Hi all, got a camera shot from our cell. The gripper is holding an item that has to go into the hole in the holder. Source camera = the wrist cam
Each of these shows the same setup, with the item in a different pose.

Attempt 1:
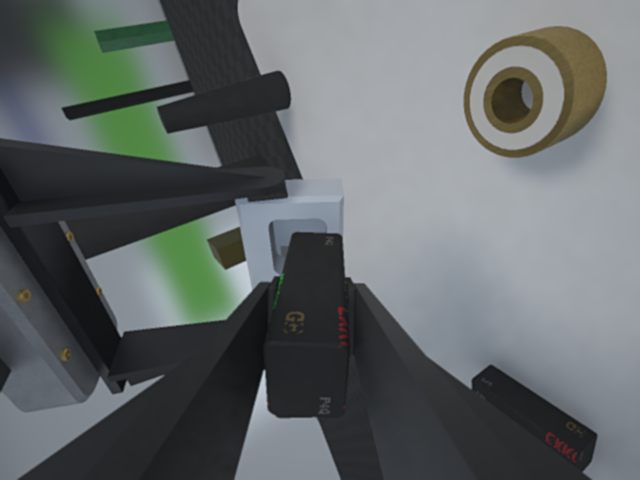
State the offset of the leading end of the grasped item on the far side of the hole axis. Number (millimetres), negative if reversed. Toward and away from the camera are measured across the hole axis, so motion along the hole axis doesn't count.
0.4
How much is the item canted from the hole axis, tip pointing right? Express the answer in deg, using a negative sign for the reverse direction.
3
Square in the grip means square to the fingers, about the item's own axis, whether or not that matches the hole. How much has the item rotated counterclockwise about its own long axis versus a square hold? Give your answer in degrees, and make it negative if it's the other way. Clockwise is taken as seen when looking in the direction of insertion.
0
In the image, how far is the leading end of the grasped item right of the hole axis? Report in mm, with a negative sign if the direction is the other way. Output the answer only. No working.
7.4

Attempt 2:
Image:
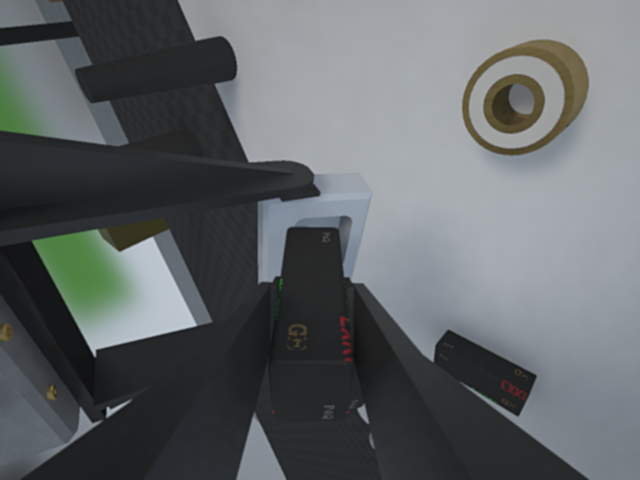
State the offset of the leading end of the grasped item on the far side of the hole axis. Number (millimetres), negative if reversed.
-1.3
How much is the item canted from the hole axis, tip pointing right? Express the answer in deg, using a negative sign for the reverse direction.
12
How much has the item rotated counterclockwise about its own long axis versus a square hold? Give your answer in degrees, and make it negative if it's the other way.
0
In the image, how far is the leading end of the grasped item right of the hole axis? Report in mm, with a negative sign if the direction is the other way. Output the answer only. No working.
-4.3

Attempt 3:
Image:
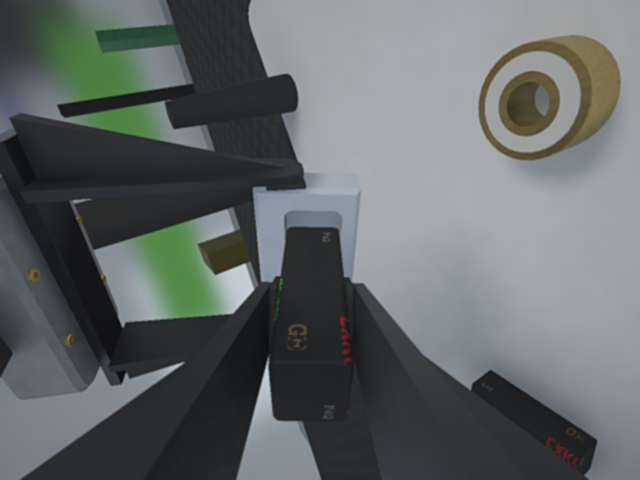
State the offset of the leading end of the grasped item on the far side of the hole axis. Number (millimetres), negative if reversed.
0.0
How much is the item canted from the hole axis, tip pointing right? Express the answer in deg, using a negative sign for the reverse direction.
0
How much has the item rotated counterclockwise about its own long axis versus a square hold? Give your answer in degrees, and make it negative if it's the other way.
0
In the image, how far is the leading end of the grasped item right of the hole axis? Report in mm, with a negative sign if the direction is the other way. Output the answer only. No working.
0.0

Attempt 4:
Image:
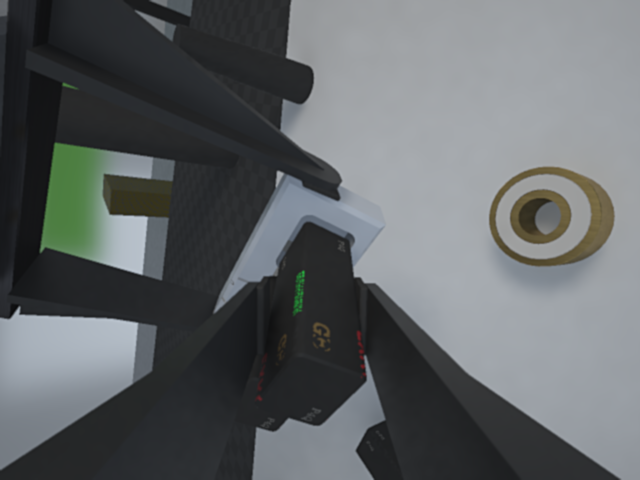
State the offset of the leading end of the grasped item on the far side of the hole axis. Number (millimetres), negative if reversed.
0.6
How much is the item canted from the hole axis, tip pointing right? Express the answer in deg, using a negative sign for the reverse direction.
0
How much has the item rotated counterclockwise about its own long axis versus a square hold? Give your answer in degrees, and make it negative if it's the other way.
-28
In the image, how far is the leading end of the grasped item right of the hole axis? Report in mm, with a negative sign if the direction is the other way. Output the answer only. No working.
-0.3

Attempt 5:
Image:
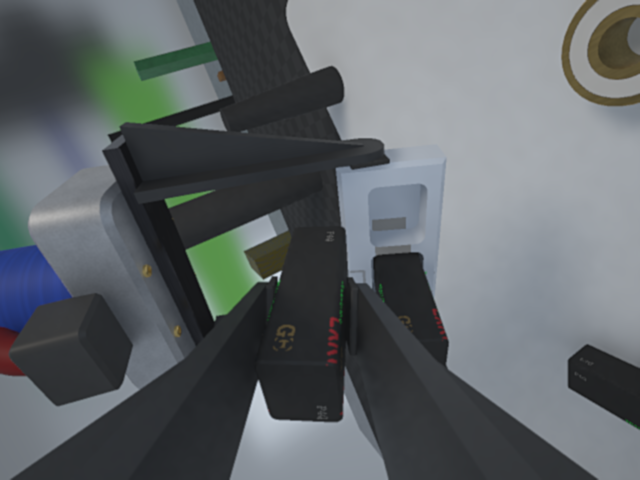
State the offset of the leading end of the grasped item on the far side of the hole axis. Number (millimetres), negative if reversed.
3.5
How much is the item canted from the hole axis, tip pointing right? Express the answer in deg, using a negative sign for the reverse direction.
3
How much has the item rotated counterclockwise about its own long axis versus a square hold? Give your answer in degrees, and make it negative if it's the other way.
7
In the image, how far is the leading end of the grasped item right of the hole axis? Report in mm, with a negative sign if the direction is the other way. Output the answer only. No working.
-32.3

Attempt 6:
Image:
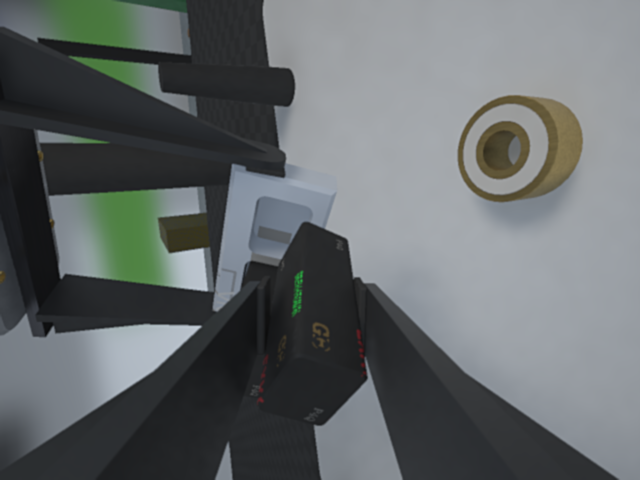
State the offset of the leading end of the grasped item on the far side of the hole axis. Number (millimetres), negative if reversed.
0.7
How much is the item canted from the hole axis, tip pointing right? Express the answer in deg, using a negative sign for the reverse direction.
-2
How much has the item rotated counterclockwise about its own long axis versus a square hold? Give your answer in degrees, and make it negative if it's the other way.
-26
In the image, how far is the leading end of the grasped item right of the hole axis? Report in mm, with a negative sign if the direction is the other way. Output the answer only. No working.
14.8

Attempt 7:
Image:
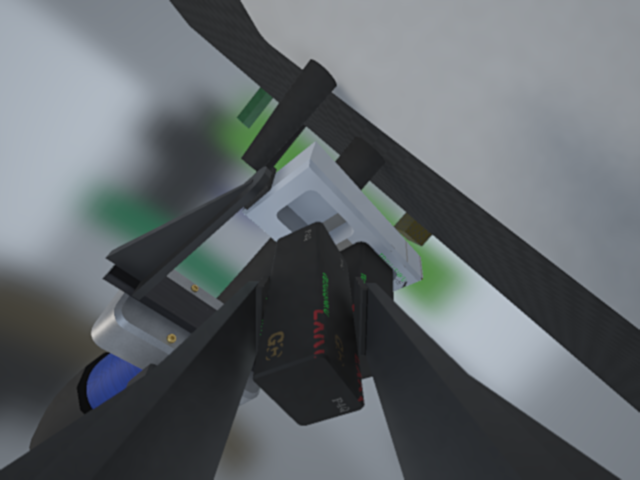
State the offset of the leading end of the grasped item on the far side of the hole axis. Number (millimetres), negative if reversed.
1.6
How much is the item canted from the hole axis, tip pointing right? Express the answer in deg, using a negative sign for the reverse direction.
-7
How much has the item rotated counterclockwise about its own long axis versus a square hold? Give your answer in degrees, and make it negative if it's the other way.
29
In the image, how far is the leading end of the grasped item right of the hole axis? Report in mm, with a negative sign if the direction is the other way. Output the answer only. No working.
2.0

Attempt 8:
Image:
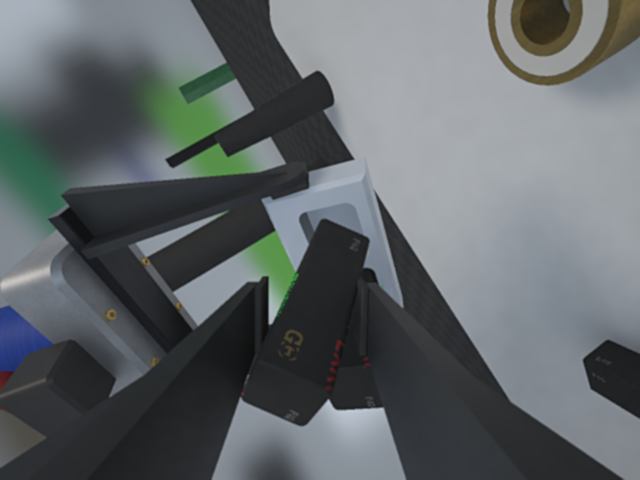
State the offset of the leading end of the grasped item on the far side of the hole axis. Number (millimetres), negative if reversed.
0.2
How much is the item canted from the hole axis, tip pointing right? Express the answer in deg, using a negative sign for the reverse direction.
8
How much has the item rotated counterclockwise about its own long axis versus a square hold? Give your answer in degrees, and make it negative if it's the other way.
-17
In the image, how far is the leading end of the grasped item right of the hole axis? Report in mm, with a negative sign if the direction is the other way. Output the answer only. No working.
0.9
